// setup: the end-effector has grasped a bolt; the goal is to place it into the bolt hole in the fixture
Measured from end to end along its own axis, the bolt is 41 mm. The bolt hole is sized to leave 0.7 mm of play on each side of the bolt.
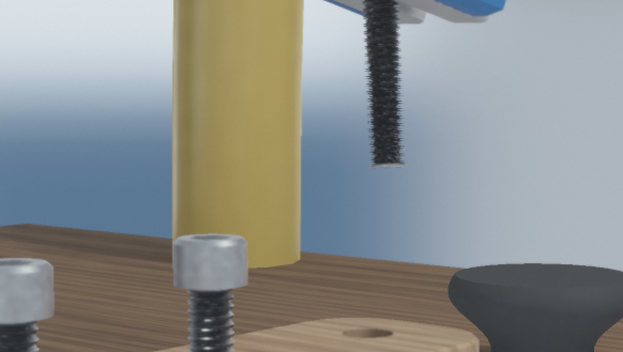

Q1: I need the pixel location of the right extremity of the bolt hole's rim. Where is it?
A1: x=393, y=333
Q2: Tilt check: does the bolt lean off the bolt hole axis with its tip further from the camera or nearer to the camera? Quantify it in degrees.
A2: Nearer, 5°
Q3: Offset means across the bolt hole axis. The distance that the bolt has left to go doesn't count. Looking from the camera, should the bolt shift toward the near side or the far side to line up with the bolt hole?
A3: Near side
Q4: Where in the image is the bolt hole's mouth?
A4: x=367, y=333
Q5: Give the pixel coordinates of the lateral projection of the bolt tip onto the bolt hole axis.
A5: x=367, y=180
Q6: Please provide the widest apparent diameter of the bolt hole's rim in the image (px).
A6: 52 px
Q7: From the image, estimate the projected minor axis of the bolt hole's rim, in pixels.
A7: 9 px
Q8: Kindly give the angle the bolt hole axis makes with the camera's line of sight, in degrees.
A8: 80°
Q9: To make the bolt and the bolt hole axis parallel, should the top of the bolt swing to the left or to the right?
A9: Right
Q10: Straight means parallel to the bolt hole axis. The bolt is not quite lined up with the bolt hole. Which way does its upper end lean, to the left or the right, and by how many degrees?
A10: To the left, 2°
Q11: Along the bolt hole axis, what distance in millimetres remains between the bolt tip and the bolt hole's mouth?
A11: 22 mm
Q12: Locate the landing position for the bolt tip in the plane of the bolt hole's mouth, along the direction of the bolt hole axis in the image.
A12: x=387, y=305
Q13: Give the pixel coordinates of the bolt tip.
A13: x=387, y=167
